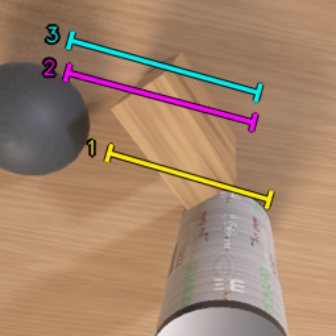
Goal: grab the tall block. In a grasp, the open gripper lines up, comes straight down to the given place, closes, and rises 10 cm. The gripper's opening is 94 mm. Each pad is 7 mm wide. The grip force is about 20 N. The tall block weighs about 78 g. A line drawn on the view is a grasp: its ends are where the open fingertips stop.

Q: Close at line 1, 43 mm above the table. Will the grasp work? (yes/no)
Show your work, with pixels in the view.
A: Open fingertips: (109, 153) and (269, 199)
Way in: clear.
The fingers overlap it by 31 mm from their tips.
They meet a corner or a slope.
That's too steep for friction to hold.
Answer: no
